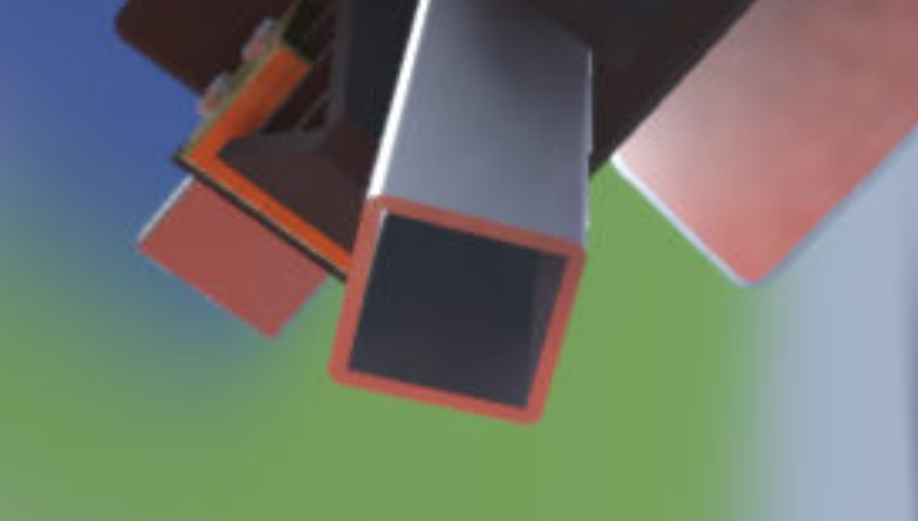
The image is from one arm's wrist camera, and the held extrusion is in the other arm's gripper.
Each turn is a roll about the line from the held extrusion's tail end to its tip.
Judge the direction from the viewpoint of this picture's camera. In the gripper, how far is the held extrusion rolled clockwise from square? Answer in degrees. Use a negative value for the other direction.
-25
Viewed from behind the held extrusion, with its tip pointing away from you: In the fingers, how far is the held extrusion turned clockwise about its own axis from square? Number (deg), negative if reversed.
25
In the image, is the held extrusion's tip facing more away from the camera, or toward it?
toward
